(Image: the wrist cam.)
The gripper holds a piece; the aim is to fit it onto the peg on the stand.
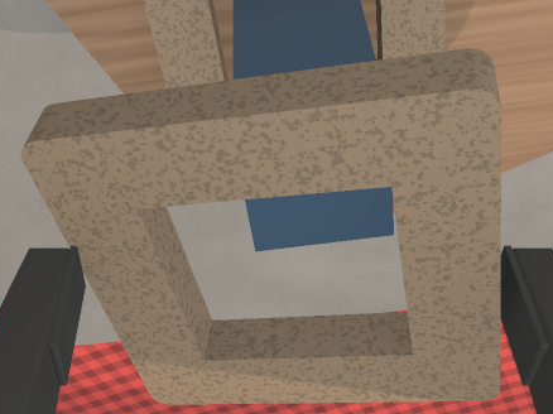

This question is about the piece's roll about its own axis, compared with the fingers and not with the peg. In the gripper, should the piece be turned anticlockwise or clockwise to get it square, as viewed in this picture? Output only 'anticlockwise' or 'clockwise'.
clockwise
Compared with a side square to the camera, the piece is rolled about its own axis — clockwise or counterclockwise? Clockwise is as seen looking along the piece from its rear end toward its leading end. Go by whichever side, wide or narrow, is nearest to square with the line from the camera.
Counterclockwise
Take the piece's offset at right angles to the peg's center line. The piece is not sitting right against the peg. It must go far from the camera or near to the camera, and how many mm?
Near to the camera, by 5.6 mm.
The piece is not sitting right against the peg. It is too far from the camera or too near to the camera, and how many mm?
Too far from the camera, by 5.6 mm.
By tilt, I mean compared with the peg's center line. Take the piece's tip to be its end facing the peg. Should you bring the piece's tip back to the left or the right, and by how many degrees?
The left, 9°
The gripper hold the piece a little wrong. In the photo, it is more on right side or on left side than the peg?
Left side
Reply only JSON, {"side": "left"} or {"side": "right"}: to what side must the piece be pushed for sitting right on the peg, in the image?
{"side": "right"}
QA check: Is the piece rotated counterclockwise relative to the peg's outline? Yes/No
Yes
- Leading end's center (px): (289, 244)
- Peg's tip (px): (317, 190)
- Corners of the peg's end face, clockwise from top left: (232, 140), (391, 118), (393, 235), (255, 251)
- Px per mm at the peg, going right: 6.6
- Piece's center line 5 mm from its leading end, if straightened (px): (291, 267)
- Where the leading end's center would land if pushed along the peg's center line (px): (287, 221)
